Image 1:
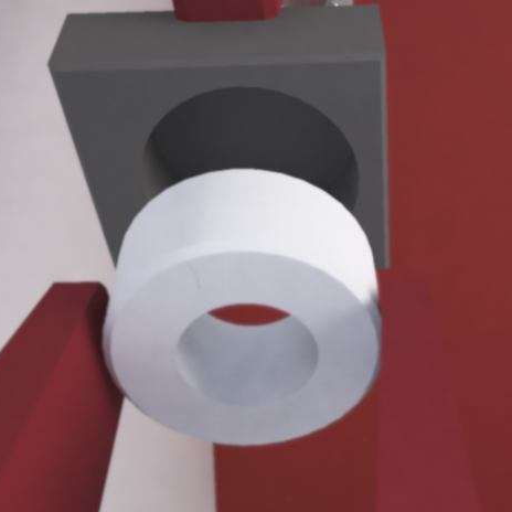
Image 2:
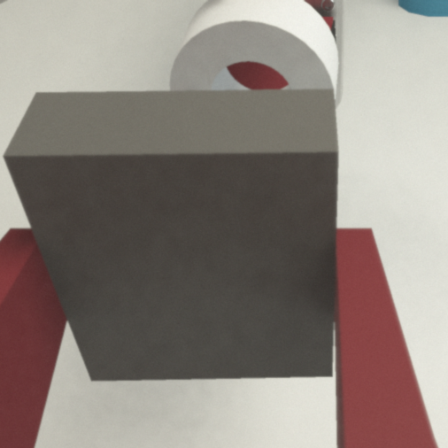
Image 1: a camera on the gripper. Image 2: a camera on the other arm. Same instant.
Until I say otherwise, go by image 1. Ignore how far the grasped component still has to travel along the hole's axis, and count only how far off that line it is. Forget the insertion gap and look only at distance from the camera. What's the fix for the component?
Move it away from the camera.

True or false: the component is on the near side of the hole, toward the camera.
True

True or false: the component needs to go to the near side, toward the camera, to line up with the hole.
False

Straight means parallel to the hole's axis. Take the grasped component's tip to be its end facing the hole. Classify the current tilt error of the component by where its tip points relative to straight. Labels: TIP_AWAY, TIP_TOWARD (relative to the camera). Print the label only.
TIP_AWAY

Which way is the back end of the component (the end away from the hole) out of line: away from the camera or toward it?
Toward it
